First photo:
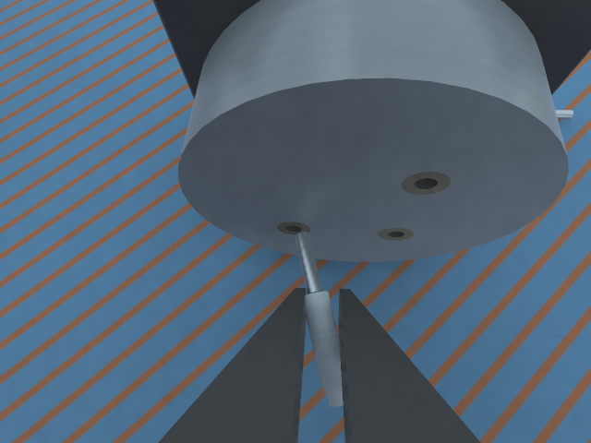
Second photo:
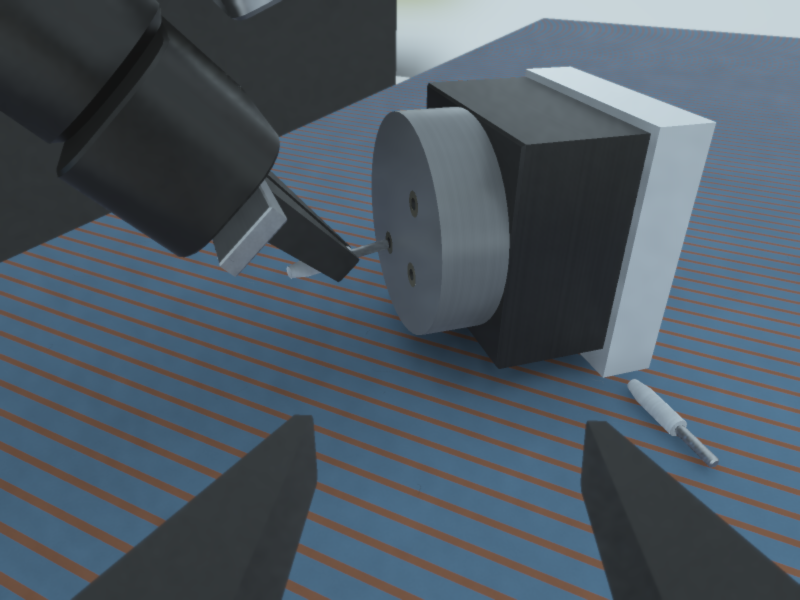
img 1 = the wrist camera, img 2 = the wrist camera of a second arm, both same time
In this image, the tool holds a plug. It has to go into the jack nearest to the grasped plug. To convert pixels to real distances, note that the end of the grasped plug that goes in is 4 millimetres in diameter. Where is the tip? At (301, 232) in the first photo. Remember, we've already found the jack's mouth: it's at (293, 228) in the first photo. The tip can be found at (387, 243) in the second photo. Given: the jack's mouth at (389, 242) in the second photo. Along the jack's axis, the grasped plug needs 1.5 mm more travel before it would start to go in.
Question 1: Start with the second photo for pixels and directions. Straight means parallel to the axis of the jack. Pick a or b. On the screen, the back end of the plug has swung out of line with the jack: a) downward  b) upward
a

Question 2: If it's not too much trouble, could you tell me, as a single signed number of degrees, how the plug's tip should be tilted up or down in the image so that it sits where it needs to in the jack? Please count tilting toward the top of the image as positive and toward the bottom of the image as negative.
-8°

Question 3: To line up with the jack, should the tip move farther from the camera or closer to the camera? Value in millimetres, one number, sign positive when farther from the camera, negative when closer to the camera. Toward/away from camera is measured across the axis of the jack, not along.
+2.5

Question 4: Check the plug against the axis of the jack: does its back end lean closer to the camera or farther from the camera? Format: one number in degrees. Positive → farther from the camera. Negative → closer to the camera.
-14

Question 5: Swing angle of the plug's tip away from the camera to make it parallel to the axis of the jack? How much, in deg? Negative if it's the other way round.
-14
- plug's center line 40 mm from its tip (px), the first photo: (335, 385)
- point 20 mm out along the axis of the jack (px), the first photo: (287, 298)
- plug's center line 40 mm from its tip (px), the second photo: (299, 269)
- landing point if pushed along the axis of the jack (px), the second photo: (390, 243)
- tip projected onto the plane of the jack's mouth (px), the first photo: (301, 227)
